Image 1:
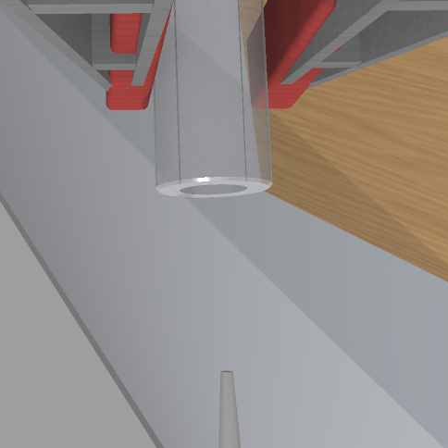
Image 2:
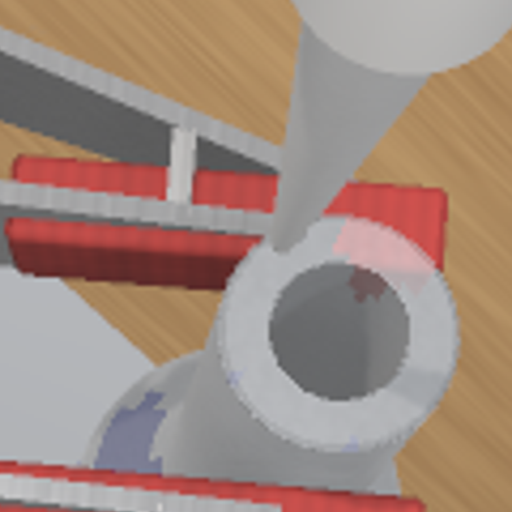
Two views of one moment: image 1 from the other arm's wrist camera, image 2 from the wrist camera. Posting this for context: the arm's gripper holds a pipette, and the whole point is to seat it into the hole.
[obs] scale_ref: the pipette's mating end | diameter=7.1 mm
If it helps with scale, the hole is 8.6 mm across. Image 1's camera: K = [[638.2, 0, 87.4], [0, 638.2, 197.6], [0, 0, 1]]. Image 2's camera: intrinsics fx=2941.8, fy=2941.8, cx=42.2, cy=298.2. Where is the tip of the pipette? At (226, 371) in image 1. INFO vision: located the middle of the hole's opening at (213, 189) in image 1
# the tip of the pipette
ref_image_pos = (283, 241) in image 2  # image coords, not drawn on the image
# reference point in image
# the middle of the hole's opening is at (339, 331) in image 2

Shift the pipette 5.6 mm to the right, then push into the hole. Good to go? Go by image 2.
Yes. It's already straight, so go ahead.

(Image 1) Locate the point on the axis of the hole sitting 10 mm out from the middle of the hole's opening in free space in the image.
(216, 268)

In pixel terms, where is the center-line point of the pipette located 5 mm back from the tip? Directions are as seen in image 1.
(228, 416)

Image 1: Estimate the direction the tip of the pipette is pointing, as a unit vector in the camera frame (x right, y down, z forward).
[-0.01, -0.99, 0.14]

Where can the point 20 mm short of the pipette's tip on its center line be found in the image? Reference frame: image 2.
(327, 139)

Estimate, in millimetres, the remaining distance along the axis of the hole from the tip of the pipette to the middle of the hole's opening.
22.0 mm

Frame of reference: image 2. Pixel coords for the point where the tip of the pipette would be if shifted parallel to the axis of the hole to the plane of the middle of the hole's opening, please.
(246, 327)

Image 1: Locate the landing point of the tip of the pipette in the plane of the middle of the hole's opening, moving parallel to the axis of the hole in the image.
(219, 182)

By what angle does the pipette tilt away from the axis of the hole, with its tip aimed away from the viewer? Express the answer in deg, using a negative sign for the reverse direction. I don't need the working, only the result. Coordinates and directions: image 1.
0
